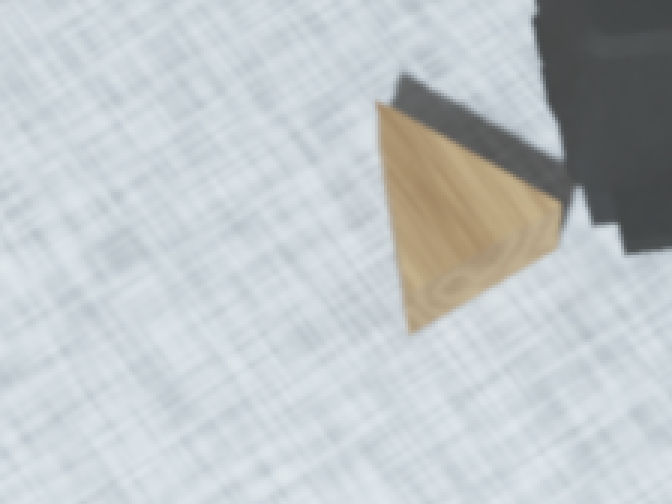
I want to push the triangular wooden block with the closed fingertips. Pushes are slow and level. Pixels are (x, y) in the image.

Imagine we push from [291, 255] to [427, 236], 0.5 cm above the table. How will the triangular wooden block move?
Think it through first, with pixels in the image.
In the image, it goes mostly right.
The center of mass is at [447, 221]. Projected to the push's height, it's at [447, 234].
The push's line passes through the center of mass.
Pushing right, through the center of mass, slides it with almost no turn.
Answer: It slides along with almost no turn.
